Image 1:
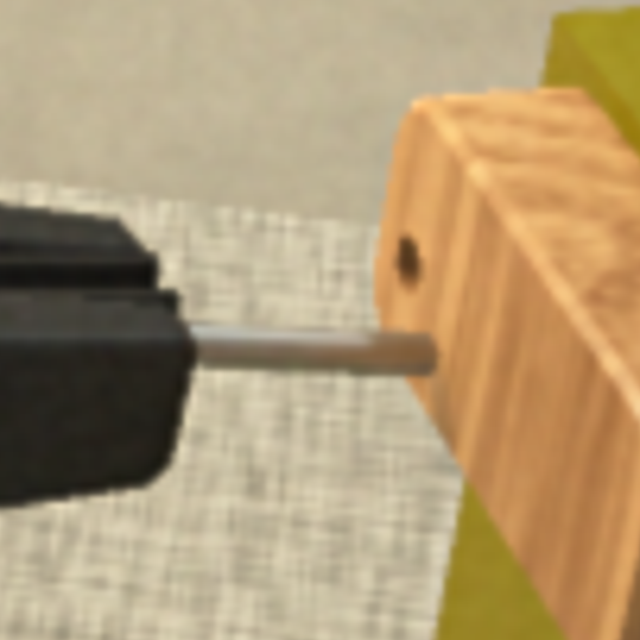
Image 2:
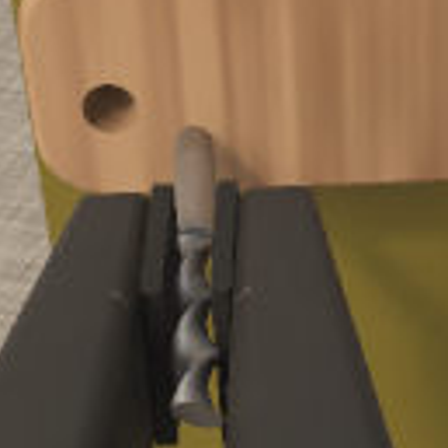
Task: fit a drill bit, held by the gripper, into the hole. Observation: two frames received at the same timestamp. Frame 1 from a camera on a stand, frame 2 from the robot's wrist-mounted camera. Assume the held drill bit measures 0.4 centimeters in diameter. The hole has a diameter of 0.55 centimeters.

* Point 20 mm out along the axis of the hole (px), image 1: [190, 281]
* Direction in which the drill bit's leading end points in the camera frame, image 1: [0.94, 0.03, 0.35]
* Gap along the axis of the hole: 0.0004 m
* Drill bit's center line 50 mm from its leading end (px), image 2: [196, 387]
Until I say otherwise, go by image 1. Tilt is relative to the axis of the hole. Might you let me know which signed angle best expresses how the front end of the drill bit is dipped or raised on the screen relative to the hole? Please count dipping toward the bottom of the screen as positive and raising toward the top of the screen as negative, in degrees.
+7°
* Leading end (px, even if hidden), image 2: [193, 143]
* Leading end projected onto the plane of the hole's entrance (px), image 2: [194, 140]
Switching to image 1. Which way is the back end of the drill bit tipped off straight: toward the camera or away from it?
The back end is tipped toward the camera.
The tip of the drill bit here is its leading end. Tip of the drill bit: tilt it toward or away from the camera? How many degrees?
Toward, 8°
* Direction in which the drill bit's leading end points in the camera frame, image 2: [-0.06, -0.45, 0.89]
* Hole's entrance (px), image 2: [109, 108]
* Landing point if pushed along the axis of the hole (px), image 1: [434, 354]
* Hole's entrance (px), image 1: [408, 265]
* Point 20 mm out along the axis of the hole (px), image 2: [92, 221]
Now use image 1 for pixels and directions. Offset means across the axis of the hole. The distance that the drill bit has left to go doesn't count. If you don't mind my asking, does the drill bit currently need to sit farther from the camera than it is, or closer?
farther
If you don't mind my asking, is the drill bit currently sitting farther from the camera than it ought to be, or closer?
closer
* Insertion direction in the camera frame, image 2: [-0.01, -0.61, 0.80]
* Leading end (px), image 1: [429, 355]
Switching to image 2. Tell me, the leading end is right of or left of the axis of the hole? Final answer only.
Right
